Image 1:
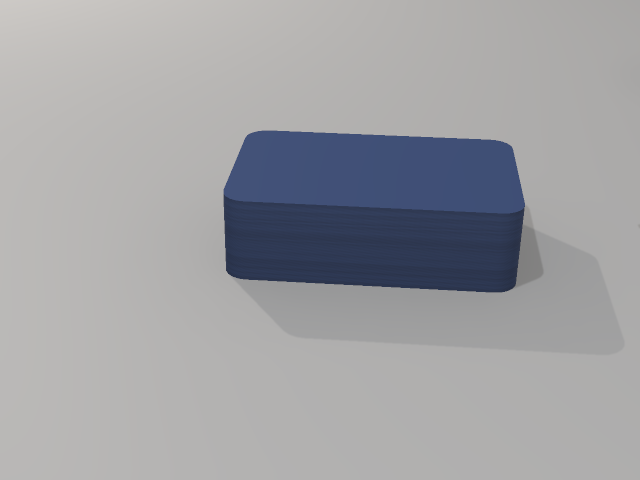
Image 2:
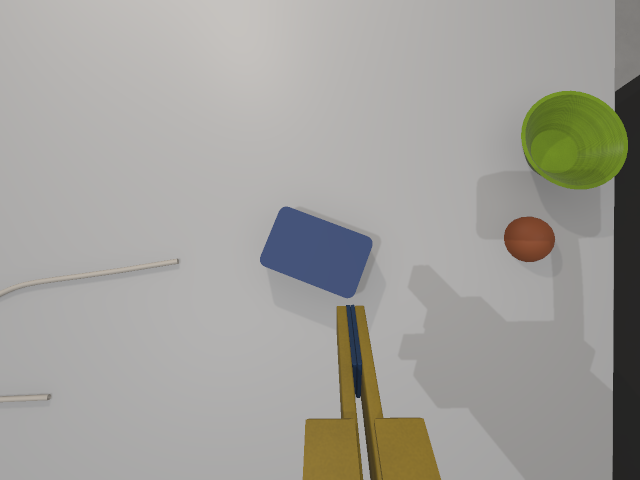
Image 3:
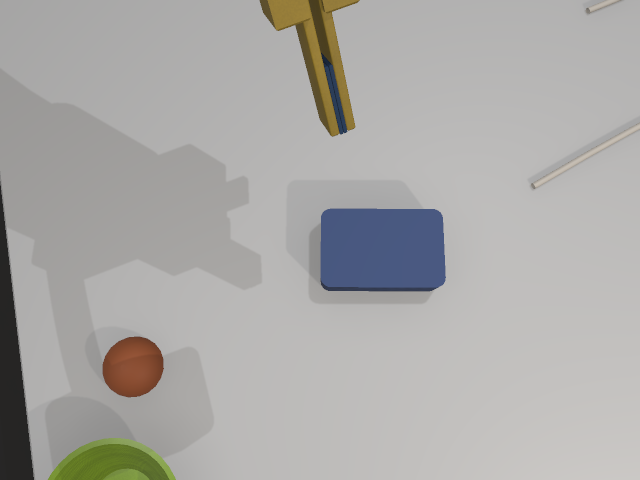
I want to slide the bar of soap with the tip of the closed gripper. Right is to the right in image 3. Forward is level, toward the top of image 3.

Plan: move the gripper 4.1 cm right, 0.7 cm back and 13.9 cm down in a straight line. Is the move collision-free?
No.
